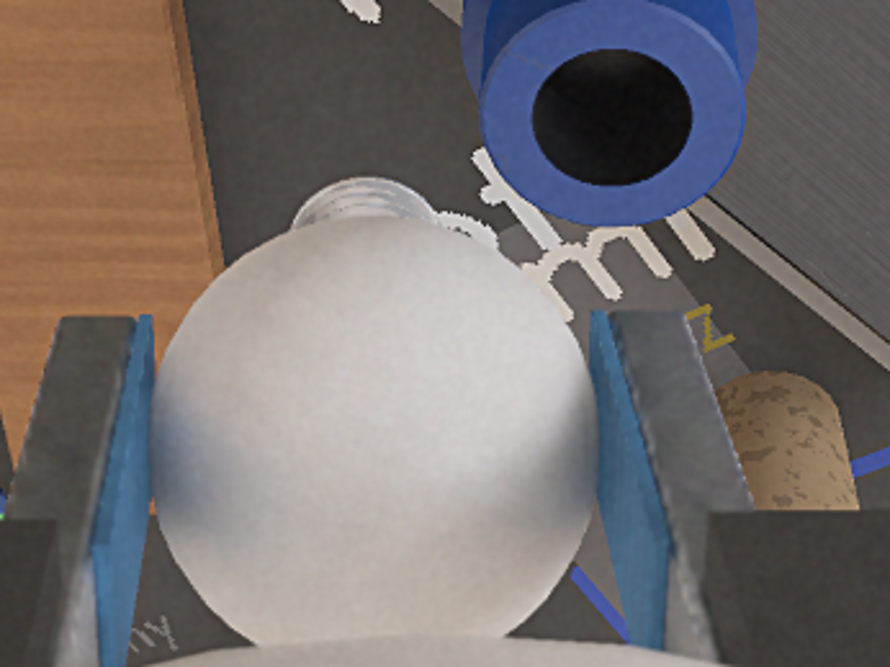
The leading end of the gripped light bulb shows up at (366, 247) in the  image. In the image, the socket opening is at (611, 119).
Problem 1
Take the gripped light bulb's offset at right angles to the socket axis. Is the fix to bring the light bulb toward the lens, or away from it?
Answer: Toward the lens, 3.3 mm.
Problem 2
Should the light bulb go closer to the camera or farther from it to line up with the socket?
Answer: Closer
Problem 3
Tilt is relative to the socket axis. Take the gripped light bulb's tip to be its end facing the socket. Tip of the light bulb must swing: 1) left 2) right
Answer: 2
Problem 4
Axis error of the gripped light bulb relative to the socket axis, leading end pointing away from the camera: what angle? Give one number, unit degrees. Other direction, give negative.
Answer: 9.3
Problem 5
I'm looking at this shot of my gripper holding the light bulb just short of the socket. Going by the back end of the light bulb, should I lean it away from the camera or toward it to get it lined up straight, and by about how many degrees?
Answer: Away from the camera, 9.3°
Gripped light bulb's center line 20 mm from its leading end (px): (371, 379)
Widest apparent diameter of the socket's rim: 161 px
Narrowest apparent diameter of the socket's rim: 138 px
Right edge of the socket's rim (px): (692, 123)
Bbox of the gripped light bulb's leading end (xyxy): [287, 174, 443, 317]
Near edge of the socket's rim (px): (617, 48)
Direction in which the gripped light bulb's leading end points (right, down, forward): [-0.01, -0.34, 0.94]
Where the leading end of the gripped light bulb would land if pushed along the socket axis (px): (381, 142)
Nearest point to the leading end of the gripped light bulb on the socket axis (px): (616, 223)
